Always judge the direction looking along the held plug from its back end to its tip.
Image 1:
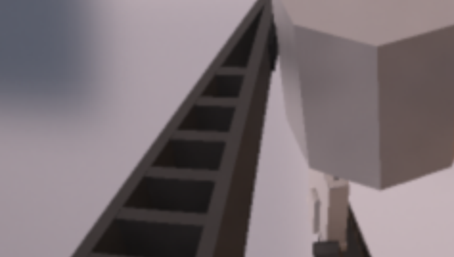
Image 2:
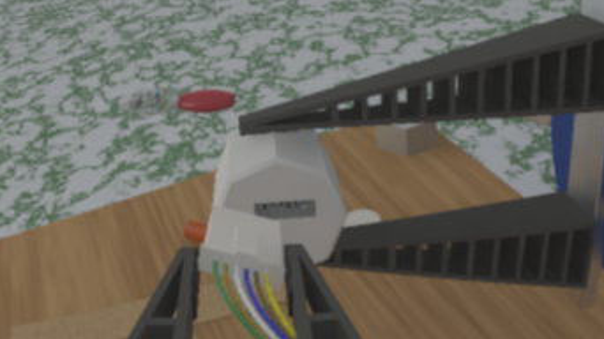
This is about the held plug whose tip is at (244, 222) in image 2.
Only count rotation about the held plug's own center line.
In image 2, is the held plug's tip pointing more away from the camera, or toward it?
away
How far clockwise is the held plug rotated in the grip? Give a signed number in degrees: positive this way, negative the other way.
17
